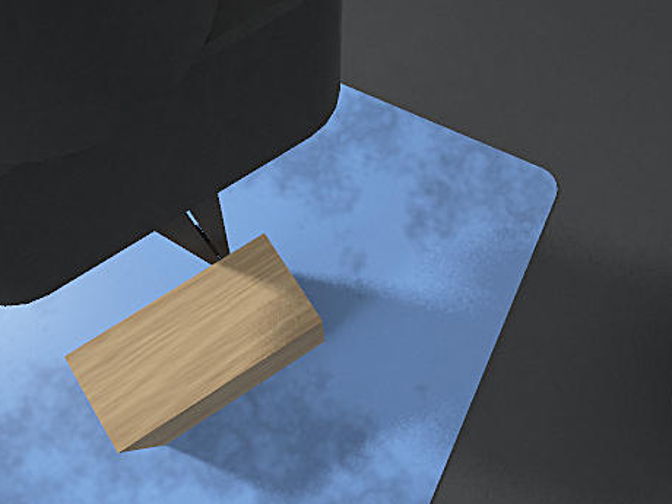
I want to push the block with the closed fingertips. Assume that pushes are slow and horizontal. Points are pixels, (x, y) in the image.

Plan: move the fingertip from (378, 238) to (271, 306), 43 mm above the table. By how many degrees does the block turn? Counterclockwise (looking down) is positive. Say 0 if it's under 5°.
0
